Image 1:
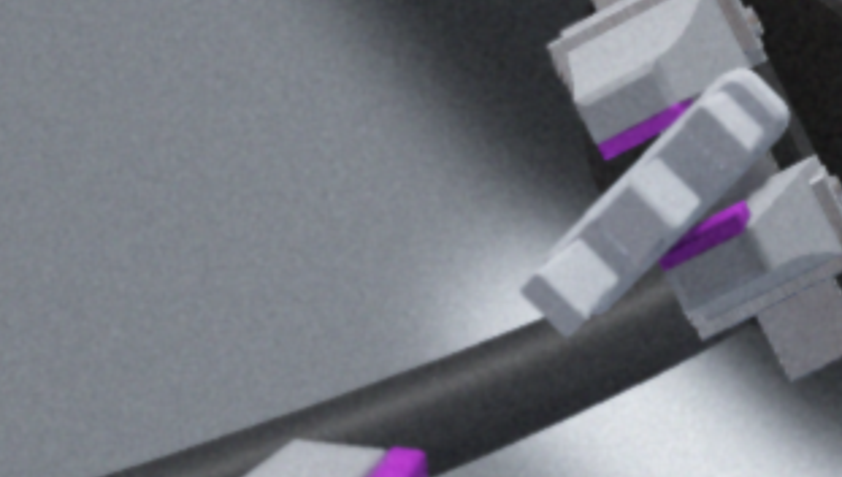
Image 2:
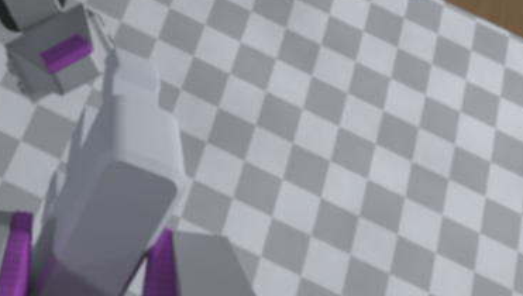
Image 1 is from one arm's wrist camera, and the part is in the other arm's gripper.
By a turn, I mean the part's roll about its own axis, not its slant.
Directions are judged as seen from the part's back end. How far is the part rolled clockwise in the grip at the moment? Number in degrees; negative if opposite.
18

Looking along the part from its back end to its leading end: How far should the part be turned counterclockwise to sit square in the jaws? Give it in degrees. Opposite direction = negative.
18

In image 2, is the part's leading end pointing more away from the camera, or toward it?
Away

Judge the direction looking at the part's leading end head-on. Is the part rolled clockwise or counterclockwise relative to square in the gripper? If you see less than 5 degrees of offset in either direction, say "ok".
Counterclockwise

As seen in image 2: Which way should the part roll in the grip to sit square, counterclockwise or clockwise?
Counterclockwise
